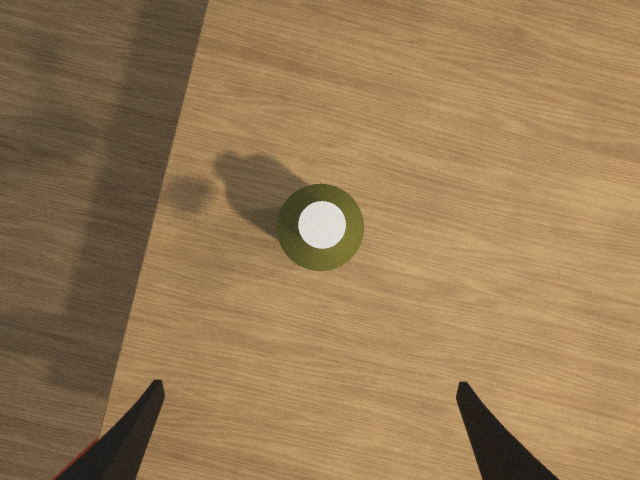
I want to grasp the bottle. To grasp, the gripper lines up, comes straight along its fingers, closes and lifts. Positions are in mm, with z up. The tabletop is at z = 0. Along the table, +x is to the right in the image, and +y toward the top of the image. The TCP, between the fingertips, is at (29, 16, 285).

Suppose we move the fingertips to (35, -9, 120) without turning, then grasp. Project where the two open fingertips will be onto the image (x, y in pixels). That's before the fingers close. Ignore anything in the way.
(255, 336) and (384, 337)

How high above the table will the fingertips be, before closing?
120 mm

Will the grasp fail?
Yes.

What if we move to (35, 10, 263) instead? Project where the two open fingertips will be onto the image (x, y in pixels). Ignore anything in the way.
(202, 380) and (452, 381)
